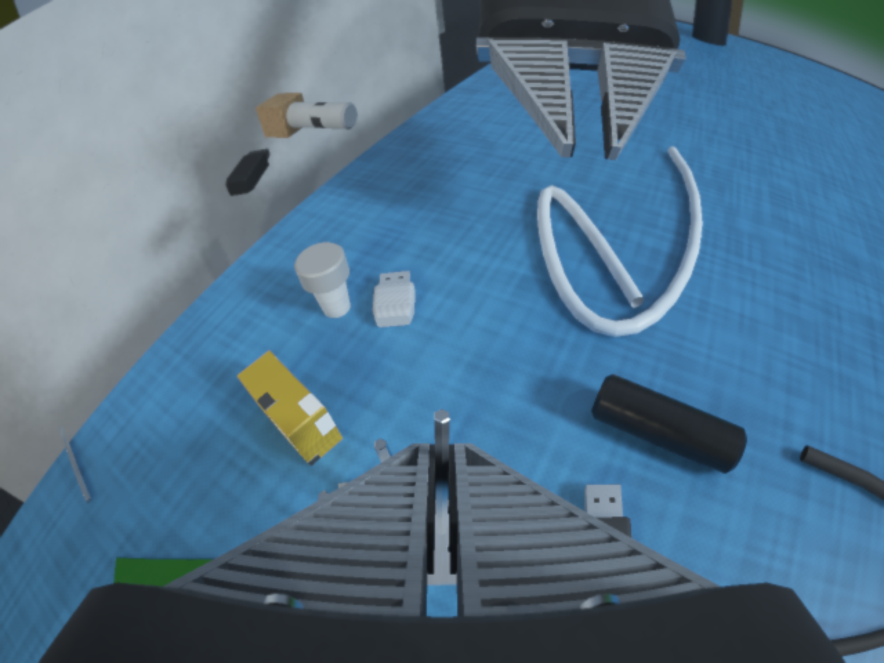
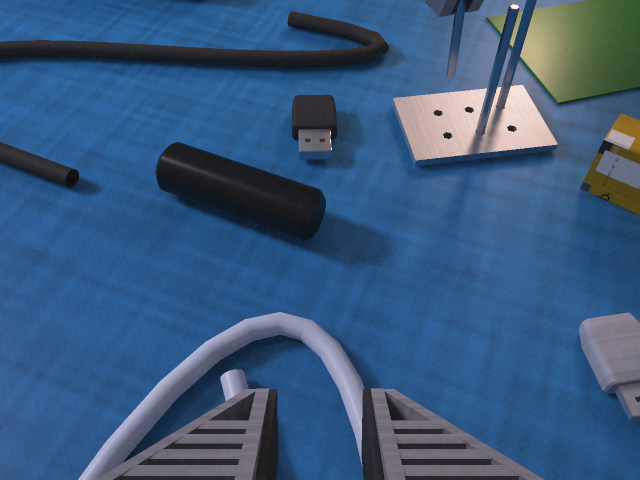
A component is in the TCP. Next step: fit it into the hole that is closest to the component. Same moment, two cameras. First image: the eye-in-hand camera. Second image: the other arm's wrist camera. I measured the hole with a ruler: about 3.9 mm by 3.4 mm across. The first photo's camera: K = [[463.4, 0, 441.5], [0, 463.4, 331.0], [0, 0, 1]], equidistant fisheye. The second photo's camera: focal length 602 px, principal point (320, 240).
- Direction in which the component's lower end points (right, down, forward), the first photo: [0.00, 0.73, 0.68]
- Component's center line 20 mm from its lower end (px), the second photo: (457, 31)
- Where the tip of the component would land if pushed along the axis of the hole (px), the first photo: (447, 545)
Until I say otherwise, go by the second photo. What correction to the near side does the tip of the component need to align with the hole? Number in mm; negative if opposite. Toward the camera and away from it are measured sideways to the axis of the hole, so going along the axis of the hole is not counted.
-0.4
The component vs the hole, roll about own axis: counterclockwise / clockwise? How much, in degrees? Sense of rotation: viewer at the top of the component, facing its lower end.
Can't tell exactly from this view: somewhere between 12° clockwise and 21° counterclockwise. I'd look again from closer, or from another side.
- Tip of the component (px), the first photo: (442, 530)
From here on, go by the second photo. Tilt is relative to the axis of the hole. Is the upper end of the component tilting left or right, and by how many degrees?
Left, 3 degrees
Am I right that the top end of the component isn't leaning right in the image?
Yes
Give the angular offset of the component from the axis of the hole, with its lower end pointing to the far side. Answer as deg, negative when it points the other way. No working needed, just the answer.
8
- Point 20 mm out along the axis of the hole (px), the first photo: (447, 531)
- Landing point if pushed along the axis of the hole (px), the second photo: (442, 114)
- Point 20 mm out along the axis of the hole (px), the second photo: (446, 69)
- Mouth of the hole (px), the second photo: (438, 113)
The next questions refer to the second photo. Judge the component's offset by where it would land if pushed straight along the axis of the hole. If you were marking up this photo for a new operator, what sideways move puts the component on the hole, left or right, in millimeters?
Left, 1.9 mm
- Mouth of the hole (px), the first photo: (452, 548)
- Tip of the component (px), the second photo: (450, 75)
